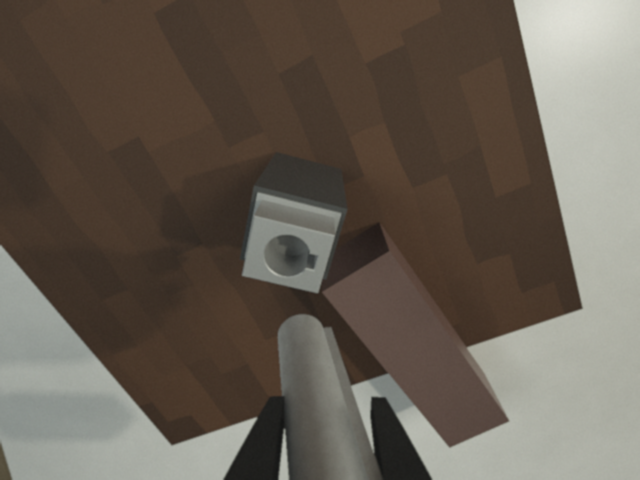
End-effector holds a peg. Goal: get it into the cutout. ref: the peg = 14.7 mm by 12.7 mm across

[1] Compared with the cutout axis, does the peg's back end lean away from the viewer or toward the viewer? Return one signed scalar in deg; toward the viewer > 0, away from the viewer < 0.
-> +7
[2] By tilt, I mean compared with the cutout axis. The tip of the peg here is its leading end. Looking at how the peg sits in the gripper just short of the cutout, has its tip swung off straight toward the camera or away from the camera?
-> Its tip has swung 7° away from the camera.
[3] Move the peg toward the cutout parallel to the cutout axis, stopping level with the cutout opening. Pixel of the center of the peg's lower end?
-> [305, 293]
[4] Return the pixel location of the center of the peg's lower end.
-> [300, 334]
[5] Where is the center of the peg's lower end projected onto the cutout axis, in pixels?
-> [279, 292]
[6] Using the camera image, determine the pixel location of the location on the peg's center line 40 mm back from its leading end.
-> [323, 455]
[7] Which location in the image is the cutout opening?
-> [287, 256]
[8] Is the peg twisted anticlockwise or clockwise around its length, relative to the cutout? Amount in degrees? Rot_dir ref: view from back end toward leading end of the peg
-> anticlockwise, 15°
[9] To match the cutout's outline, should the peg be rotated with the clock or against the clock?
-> with
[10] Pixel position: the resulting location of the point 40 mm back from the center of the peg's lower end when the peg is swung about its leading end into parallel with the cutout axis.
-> [286, 474]
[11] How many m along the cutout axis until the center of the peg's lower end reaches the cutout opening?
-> 0.0218 m
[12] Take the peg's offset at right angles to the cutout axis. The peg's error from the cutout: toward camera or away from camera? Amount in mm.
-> Away from camera, 12.2 mm.
